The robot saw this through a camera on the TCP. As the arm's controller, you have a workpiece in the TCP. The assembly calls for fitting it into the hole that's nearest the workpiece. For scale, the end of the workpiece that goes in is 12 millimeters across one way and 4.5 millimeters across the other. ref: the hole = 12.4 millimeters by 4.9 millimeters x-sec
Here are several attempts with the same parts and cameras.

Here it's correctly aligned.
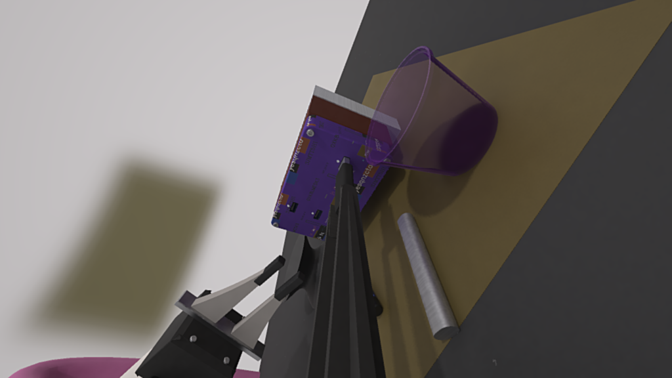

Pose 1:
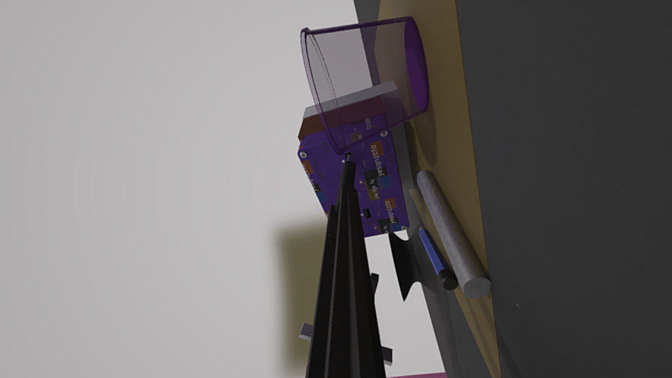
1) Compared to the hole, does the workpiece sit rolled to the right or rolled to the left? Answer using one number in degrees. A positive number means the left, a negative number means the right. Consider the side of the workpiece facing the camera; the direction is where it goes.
-31

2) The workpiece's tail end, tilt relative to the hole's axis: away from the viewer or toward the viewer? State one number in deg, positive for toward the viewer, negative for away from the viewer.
-3

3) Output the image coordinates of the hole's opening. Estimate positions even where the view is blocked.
[349, 159]

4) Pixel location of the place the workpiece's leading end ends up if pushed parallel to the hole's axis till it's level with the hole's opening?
[349, 159]

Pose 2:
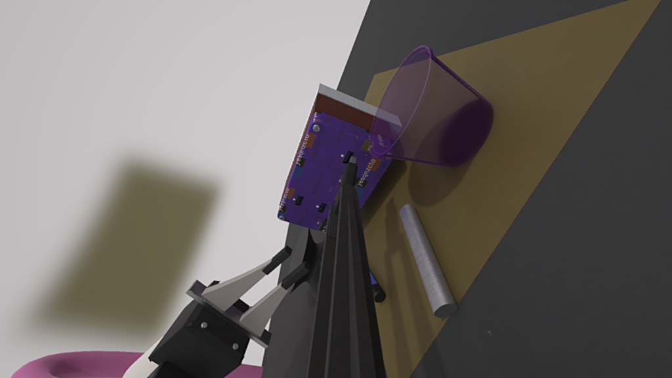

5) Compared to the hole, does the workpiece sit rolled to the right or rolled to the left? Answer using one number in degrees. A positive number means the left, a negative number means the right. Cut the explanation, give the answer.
8

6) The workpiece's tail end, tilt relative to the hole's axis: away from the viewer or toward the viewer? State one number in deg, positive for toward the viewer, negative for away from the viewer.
-1

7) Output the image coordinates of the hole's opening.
[348, 157]

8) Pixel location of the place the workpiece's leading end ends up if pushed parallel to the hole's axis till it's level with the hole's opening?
[351, 155]

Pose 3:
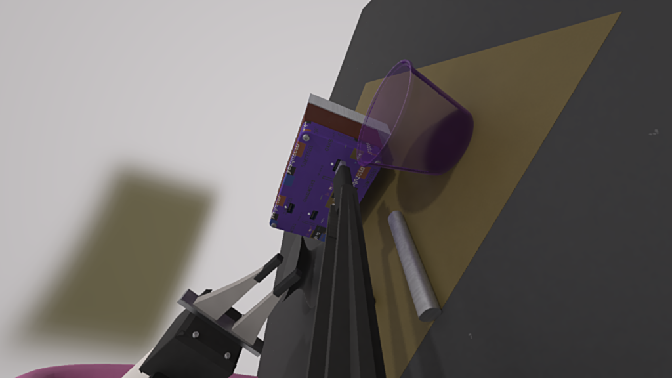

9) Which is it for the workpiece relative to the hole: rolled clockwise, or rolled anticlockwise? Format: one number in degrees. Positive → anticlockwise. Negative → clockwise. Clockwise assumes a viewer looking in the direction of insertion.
-1

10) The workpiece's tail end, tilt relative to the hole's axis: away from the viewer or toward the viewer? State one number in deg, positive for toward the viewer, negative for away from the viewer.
3

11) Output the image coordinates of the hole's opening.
[337, 165]

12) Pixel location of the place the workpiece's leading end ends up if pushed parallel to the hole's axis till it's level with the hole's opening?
[340, 159]

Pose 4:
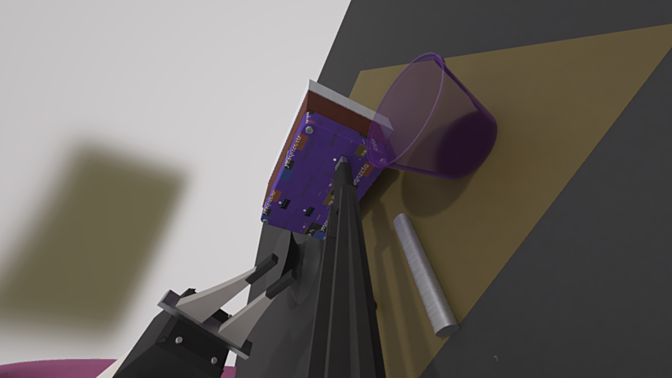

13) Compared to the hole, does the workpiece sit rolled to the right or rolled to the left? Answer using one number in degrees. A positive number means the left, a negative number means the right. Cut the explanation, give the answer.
0

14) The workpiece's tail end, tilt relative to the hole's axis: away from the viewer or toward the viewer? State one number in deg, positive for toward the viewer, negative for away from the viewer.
0

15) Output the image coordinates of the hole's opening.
[340, 161]

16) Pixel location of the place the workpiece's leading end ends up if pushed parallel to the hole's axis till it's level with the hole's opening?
[340, 161]

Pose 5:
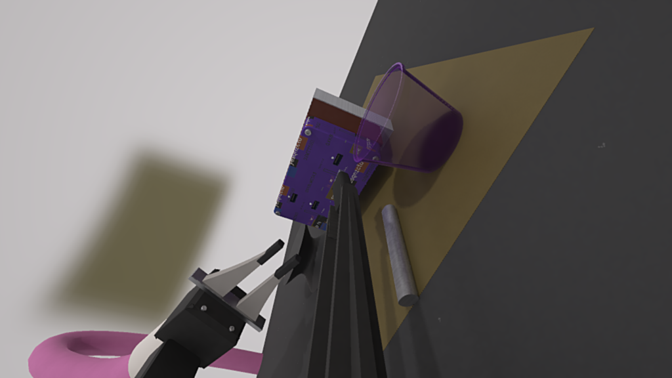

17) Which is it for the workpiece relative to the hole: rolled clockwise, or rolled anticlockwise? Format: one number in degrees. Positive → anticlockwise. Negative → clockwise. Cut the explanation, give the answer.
0

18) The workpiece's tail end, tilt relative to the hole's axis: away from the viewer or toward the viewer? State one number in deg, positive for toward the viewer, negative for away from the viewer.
16

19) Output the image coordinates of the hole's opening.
[337, 159]

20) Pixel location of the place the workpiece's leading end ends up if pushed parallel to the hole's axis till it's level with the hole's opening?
[340, 159]

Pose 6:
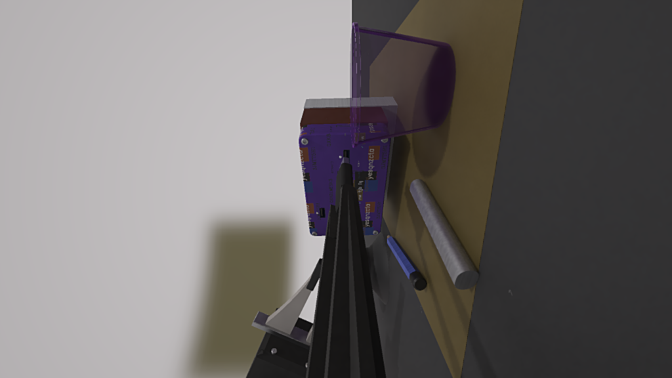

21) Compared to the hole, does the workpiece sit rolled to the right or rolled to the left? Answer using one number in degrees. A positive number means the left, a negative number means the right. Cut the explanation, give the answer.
-19

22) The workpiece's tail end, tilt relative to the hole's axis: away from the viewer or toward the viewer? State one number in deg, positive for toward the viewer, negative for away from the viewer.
-2

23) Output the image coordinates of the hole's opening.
[346, 156]

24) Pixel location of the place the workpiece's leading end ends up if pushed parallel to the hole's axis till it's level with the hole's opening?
[343, 156]

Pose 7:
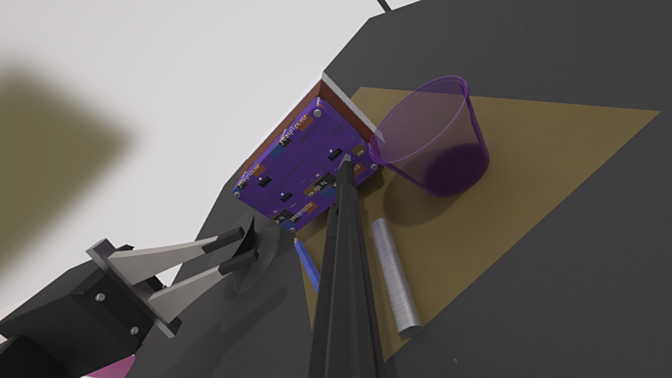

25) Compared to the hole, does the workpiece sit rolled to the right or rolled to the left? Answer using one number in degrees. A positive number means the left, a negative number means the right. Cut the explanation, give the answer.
23

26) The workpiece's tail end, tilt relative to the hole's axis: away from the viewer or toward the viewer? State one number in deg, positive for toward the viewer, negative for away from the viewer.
-6

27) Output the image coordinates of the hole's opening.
[335, 154]

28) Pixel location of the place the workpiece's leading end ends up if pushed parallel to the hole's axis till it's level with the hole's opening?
[345, 157]
